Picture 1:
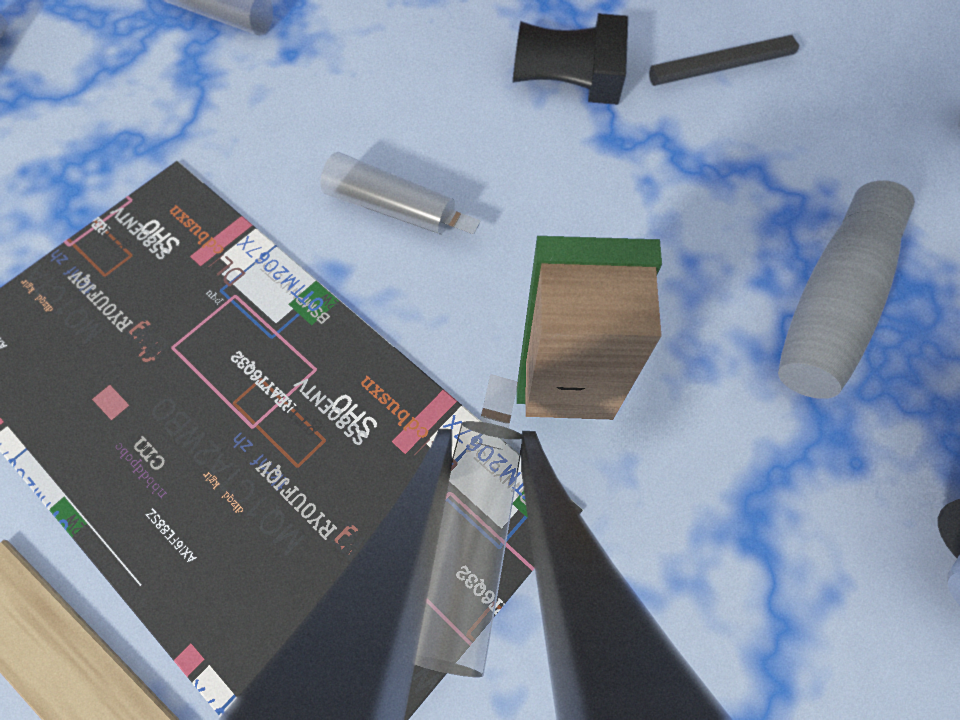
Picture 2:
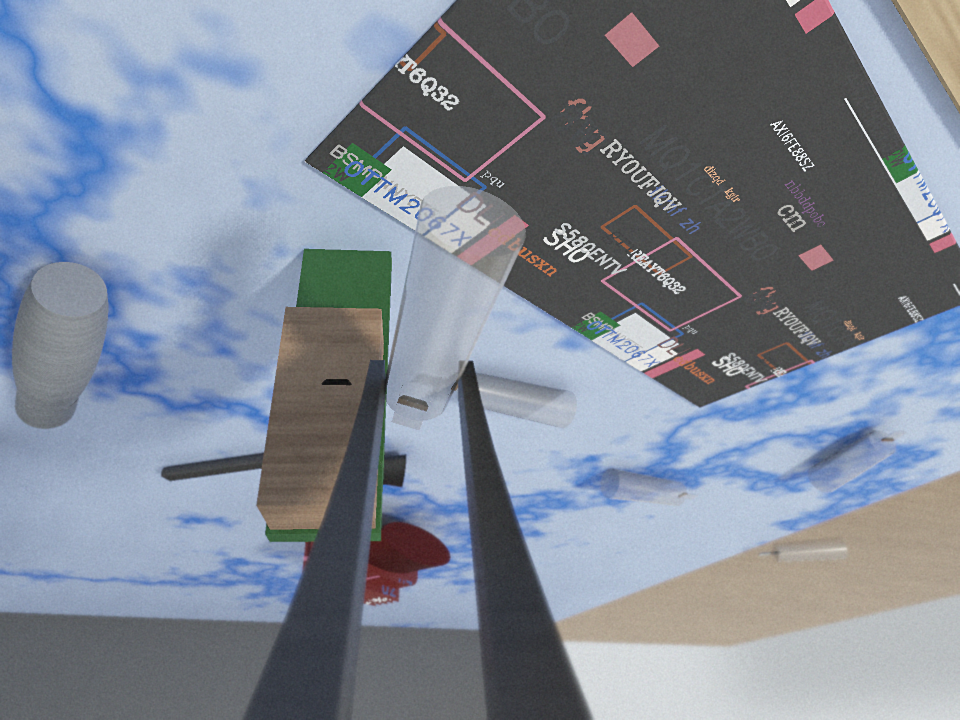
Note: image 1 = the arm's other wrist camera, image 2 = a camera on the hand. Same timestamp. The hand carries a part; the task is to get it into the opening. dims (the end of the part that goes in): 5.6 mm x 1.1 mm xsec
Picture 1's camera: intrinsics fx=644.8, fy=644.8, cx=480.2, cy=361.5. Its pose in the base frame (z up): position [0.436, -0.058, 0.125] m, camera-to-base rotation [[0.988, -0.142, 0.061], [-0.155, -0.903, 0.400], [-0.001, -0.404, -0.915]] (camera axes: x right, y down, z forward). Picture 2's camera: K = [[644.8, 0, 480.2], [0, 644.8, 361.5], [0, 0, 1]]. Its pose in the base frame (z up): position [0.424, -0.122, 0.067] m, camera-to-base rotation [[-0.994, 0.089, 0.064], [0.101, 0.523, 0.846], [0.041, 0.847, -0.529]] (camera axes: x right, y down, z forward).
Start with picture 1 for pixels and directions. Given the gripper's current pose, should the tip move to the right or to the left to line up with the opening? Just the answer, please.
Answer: right
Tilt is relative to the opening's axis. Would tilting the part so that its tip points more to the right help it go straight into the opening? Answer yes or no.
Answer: no
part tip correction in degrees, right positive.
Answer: -10.5
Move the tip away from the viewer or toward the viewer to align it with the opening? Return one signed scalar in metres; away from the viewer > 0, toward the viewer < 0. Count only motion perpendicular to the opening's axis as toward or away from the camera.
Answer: 0.0118
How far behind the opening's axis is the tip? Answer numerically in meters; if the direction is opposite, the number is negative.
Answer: -0.0118
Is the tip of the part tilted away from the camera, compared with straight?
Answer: No
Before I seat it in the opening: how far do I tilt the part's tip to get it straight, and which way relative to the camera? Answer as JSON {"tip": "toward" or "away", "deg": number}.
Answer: {"tip": "away", "deg": 4.9}
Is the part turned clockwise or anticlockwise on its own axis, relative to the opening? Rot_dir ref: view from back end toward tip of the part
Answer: clockwise
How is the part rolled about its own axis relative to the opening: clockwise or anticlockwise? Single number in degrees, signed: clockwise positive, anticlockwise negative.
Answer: 13.3
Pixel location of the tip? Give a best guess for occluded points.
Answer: [503, 378]
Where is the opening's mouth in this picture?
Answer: [570, 388]
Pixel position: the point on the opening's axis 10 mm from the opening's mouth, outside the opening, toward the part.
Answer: [571, 435]
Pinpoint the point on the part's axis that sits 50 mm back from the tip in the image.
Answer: [443, 658]
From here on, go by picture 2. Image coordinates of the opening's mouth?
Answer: [336, 382]
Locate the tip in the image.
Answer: [406, 424]
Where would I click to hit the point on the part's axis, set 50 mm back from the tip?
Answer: [471, 225]
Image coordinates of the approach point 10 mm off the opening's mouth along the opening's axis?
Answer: [331, 355]
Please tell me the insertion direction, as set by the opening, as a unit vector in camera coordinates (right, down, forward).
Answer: [-0.09, 0.53, 0.84]
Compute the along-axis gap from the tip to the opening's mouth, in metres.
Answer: 0.0026 m
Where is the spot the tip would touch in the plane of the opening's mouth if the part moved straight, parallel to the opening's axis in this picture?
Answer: [406, 430]
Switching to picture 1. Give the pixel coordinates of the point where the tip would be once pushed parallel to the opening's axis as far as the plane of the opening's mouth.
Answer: [504, 365]
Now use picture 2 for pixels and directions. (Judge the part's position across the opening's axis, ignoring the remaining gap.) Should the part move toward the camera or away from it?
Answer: away
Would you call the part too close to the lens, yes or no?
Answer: Yes
